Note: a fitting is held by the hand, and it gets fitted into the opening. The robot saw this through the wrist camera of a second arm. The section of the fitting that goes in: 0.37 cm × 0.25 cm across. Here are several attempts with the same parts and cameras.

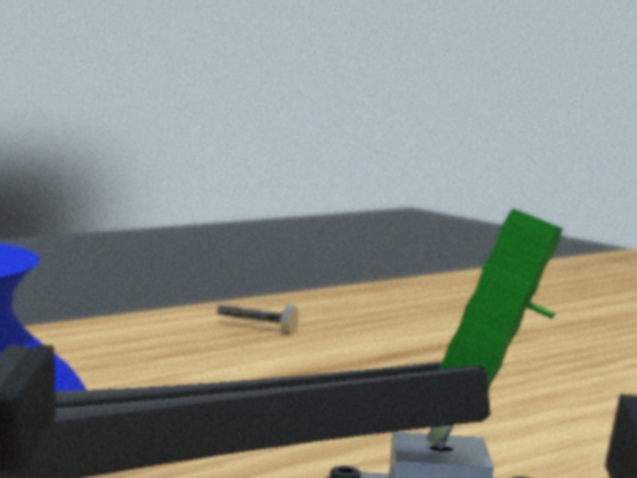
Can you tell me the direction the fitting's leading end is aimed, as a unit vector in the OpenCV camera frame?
[-0.36, 0.89, 0.27]

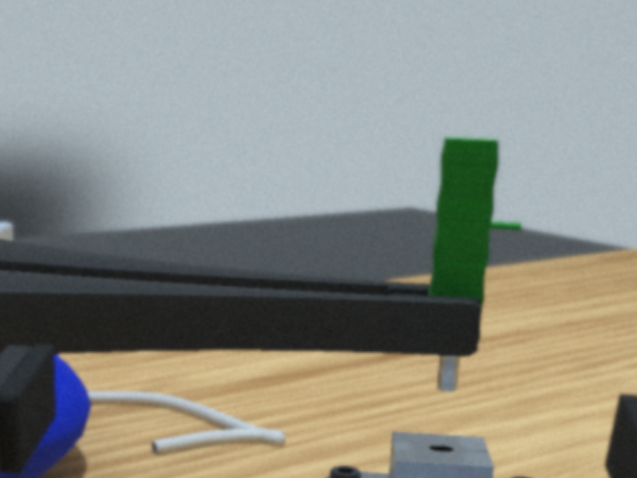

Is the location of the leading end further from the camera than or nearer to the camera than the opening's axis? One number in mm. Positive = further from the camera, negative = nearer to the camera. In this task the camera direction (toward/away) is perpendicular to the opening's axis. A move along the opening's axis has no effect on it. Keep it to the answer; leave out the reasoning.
0.0

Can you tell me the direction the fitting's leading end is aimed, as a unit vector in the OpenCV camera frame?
[-0.03, 0.95, 0.32]

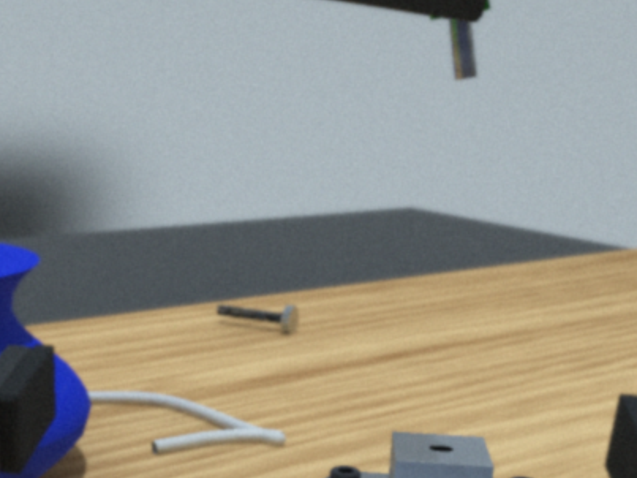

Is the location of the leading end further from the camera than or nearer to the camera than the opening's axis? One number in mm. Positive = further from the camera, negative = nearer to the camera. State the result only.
+0.6

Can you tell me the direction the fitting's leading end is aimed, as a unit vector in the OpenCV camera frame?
[0.16, 0.95, 0.28]

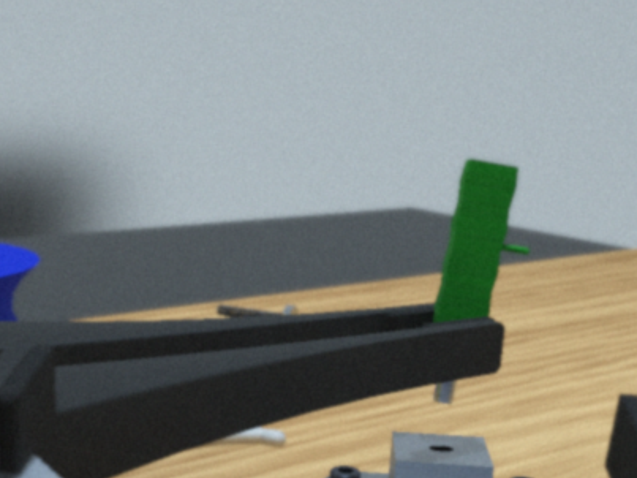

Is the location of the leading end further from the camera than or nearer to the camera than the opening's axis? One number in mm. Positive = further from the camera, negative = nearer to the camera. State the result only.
+4.6

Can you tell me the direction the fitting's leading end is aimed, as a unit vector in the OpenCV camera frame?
[-0.17, 0.97, 0.18]

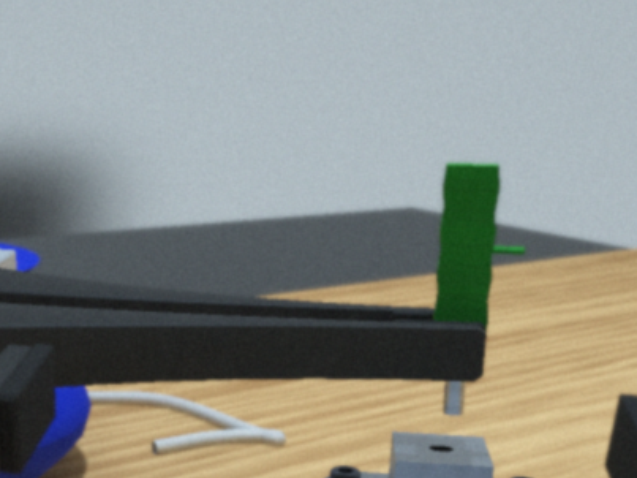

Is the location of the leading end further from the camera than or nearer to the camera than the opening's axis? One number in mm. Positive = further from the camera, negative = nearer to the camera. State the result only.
-1.3

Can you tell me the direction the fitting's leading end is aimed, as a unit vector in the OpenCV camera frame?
[-0.01, 0.95, 0.32]
